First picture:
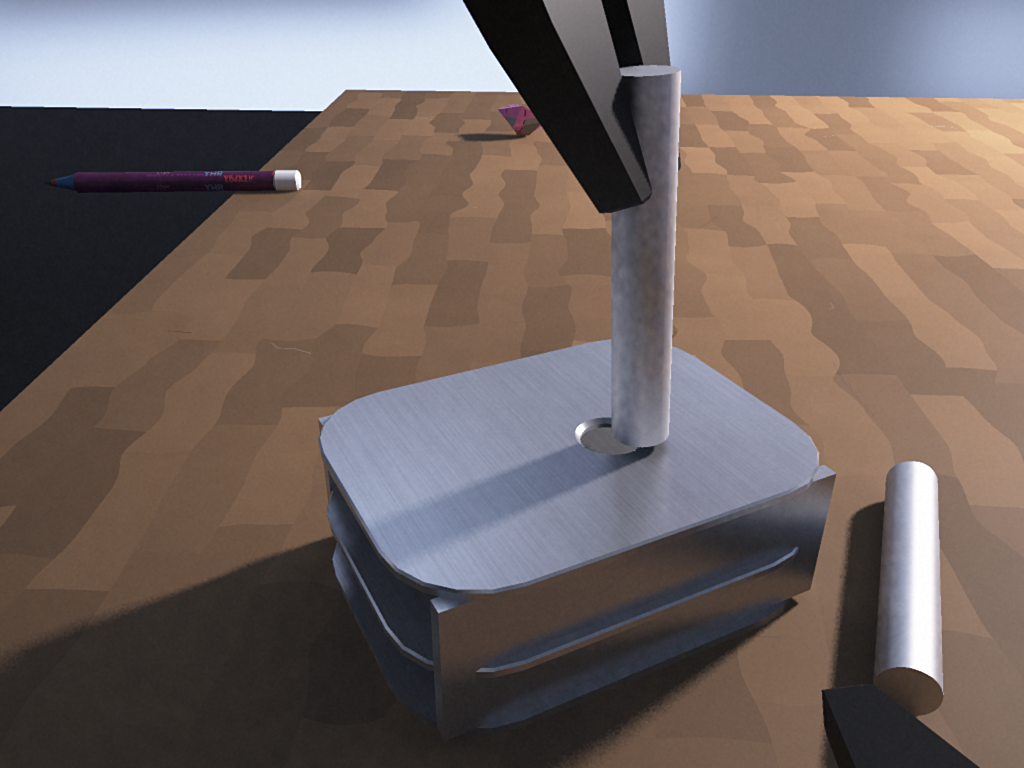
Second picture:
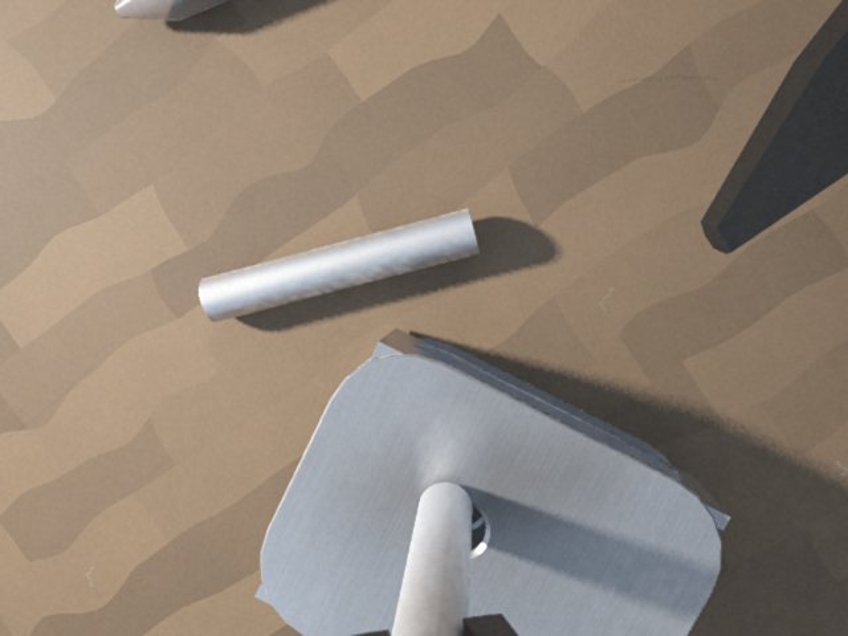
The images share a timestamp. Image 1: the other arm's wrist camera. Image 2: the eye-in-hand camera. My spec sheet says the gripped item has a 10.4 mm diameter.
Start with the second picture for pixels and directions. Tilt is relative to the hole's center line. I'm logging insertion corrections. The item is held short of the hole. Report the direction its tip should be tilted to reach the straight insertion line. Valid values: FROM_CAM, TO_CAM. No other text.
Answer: FROM_CAM

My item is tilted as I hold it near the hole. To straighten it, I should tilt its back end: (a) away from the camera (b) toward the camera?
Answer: b

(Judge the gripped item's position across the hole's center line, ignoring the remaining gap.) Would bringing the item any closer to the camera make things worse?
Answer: Yes

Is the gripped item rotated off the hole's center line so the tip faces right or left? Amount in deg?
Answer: 1 degree left
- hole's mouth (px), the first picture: (610, 435)
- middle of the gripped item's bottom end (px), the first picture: (640, 432)
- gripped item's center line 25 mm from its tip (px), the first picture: (642, 305)
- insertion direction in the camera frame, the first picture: [0.00, 0.87, 0.49]
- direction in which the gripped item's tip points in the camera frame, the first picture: [0.05, 0.88, 0.46]
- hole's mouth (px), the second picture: (457, 529)
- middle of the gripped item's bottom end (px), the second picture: (445, 507)
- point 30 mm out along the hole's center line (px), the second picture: (449, 599)
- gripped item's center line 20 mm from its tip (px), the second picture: (439, 555)
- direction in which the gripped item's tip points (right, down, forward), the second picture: [0.07, -0.16, 0.99]
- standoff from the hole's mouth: 1.4 mm
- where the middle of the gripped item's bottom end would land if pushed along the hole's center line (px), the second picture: (446, 505)
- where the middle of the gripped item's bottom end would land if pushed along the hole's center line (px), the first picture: (639, 438)
